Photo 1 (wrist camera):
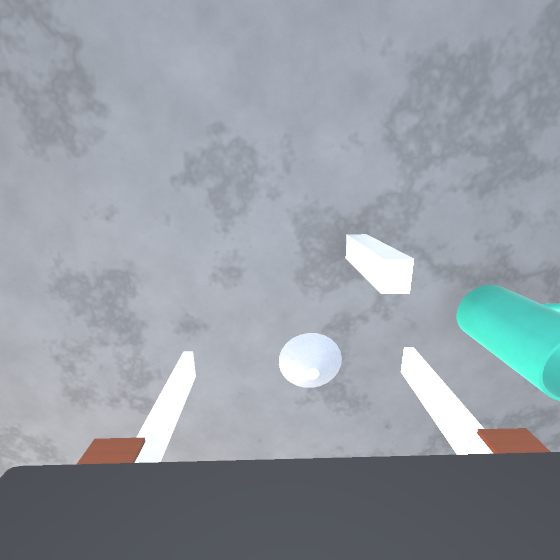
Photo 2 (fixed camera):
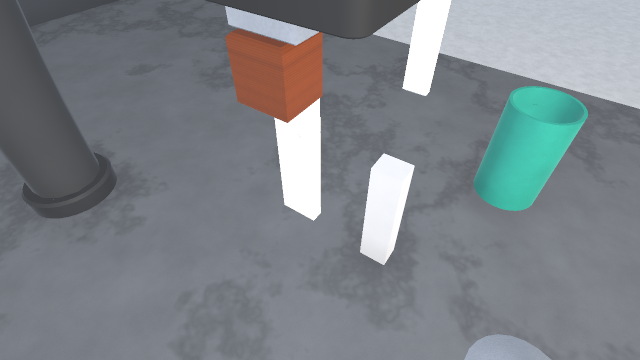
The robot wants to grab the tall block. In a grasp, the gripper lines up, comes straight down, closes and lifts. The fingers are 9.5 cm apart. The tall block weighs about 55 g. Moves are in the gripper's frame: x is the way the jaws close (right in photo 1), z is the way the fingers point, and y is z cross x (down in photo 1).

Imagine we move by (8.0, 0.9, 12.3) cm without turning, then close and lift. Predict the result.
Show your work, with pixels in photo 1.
Open fingertips: (324, 289) and (432, 287)
Their height above the table: 7.0 cm
Way in: clear.
Between the pads: nothing. They close 0.4 cm to the side of it.
Answer: The fingers miss it, and close on air.
